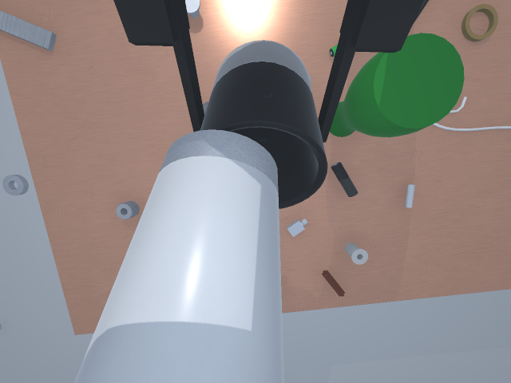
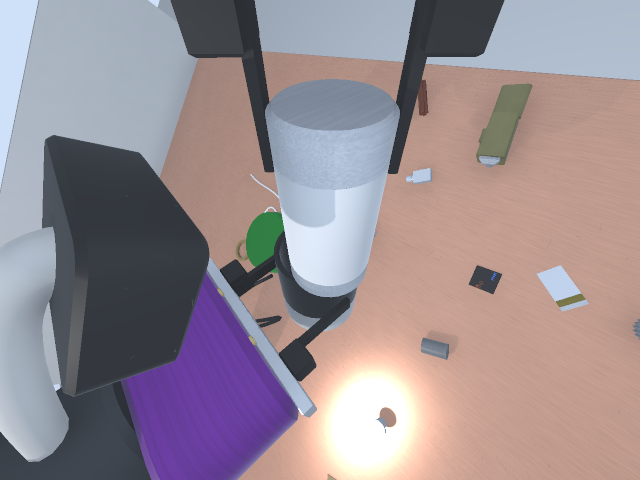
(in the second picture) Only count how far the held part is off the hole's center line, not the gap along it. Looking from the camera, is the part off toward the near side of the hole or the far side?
Near side

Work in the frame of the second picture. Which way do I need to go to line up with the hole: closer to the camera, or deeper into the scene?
Deeper into the scene.

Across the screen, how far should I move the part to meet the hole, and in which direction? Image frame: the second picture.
5 mm to the left
